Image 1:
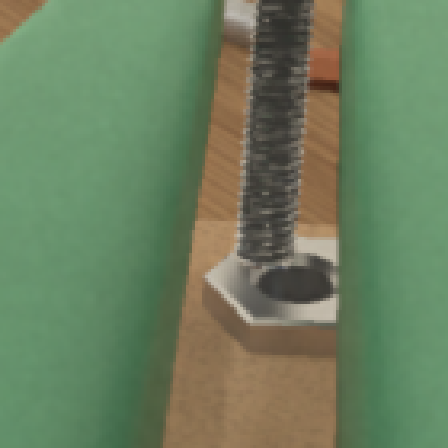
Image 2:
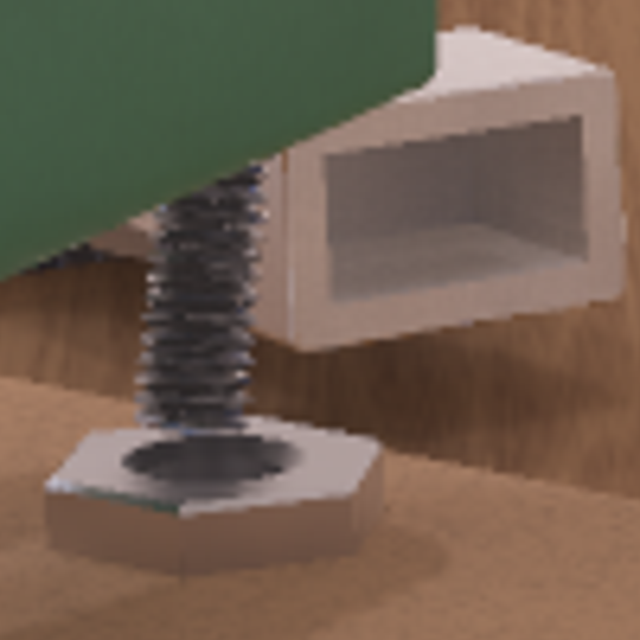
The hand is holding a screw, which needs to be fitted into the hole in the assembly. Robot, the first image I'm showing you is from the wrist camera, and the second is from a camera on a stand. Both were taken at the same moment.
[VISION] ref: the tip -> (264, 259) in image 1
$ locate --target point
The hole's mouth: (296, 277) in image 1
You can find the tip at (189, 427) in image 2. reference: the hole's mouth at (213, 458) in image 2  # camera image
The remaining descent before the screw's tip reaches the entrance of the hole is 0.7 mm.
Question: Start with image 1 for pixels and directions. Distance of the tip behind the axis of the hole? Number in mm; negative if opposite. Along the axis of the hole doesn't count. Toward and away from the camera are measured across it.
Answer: 2

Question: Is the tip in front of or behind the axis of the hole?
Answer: behind

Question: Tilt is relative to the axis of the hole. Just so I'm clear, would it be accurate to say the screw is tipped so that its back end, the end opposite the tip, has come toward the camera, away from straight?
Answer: No

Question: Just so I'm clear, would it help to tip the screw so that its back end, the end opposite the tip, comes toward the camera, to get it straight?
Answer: Yes

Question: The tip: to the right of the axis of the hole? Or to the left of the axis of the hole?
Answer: left

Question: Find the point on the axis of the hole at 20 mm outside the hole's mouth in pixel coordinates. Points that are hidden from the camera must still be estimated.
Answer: (312, 88)

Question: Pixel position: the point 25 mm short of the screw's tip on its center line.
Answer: (284, 4)

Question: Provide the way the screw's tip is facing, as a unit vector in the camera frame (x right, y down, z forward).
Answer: [-0.08, 0.98, 0.16]

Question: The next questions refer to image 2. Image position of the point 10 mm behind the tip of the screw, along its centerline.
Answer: (207, 229)

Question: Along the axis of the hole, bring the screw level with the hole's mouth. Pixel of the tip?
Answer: (189, 441)

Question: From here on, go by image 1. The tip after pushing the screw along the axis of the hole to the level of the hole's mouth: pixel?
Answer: (263, 265)
